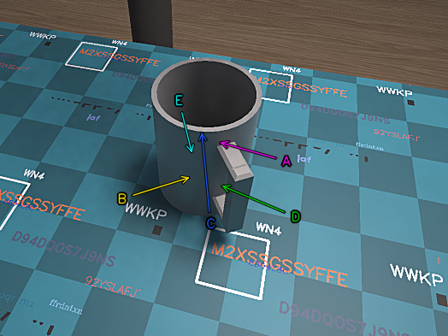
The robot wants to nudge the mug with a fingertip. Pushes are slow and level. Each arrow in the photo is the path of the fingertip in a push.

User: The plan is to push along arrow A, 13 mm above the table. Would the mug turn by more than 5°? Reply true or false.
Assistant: true
